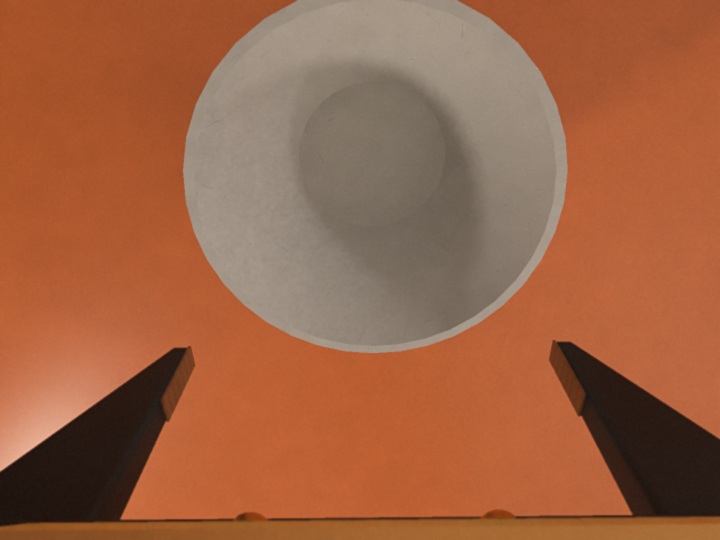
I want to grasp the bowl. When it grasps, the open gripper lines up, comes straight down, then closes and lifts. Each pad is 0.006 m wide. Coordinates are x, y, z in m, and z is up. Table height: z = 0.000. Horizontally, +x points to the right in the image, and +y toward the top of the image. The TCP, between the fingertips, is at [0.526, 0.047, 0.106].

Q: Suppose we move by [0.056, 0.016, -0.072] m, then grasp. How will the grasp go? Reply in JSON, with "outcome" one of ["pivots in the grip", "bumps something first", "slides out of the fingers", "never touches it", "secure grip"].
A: {"outcome": "pivots in the grip"}

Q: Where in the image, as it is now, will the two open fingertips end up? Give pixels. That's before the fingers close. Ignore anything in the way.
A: [395, 199] and [644, 194]

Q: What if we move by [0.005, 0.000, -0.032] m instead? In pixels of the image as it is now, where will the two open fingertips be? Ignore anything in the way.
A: [238, 292] and [531, 287]

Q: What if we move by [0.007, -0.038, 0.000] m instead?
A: [239, 458] and [551, 455]
